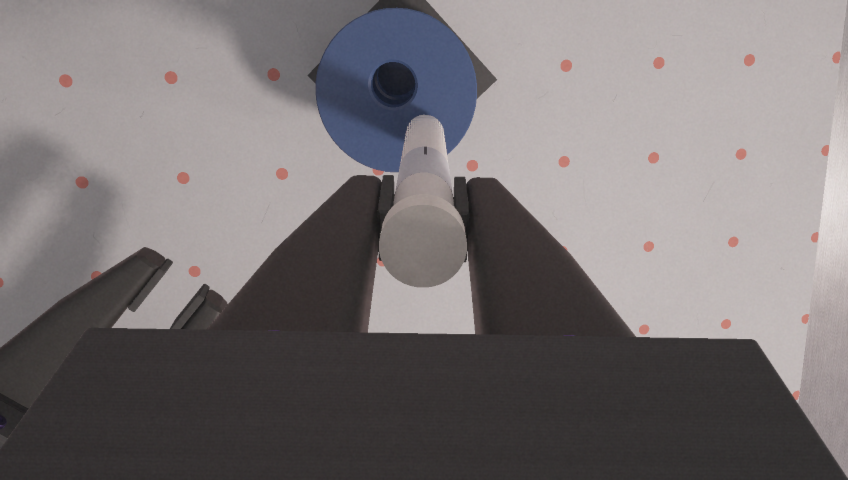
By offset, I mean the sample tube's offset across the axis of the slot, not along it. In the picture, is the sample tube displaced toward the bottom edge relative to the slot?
Yes

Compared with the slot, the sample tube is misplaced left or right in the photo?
Right

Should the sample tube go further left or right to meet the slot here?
left

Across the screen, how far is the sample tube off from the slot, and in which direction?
10.5 mm to the right
